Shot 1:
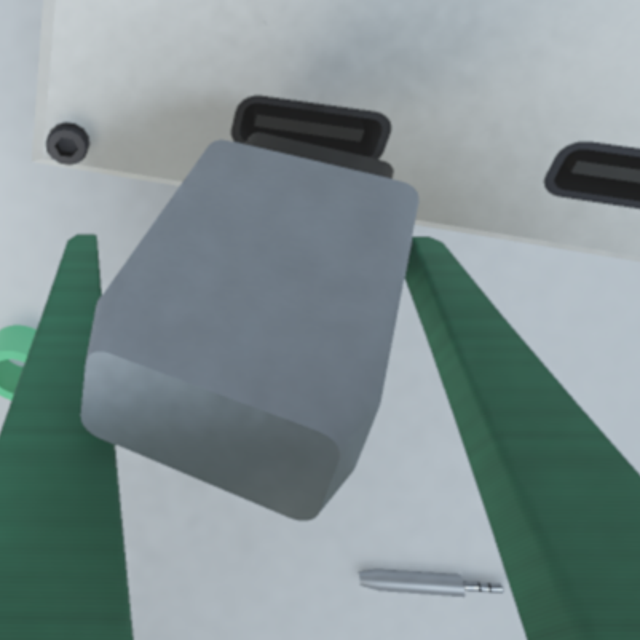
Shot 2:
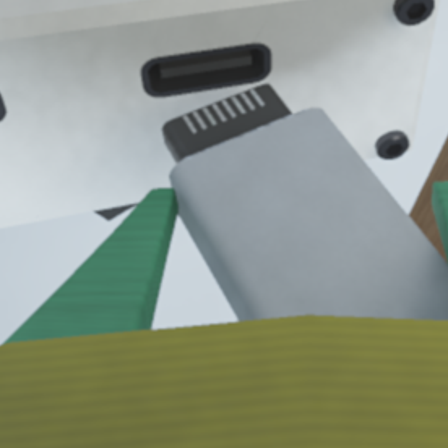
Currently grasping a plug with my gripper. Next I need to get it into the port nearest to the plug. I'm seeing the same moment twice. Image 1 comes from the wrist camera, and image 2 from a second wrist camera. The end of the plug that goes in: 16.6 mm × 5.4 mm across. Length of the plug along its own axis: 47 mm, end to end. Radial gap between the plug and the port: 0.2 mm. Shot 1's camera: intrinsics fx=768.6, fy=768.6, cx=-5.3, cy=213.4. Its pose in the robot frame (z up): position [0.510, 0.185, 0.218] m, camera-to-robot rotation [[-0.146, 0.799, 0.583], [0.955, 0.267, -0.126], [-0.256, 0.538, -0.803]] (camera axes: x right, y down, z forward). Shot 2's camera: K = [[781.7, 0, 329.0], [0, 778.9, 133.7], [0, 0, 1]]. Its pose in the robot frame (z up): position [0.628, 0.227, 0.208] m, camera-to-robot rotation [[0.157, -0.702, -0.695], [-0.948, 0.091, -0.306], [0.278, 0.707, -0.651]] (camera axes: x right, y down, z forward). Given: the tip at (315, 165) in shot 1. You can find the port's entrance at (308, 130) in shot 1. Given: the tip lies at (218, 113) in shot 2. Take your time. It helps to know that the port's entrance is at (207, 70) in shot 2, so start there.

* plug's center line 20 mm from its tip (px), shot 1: (278, 249)
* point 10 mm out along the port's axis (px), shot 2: (220, 117)
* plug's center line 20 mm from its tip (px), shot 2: (288, 215)
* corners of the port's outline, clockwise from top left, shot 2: (146, 64), (264, 46), (265, 76), (151, 94)
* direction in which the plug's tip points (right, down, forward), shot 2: [-0.51, -0.65, 0.57]
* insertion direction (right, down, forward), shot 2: [-0.28, -0.71, 0.65]
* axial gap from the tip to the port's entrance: 9 mm
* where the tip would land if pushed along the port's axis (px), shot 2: (206, 70)
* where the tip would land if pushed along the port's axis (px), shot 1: (310, 131)
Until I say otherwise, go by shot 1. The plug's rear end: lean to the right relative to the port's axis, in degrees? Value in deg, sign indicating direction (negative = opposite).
-13
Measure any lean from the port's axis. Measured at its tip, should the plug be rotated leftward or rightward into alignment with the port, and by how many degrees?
Leftward, 13°
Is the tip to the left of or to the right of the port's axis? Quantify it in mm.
0 mm
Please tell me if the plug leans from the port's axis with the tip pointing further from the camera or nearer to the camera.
further
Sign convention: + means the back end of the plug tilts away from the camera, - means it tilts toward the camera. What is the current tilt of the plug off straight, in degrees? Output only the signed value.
-6
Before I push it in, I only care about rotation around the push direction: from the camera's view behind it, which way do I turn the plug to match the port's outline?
Clockwise
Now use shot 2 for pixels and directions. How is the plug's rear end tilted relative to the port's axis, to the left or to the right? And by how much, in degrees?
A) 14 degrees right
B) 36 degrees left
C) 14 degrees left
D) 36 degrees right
A
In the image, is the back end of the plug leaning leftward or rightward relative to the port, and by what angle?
Rightward, 14°
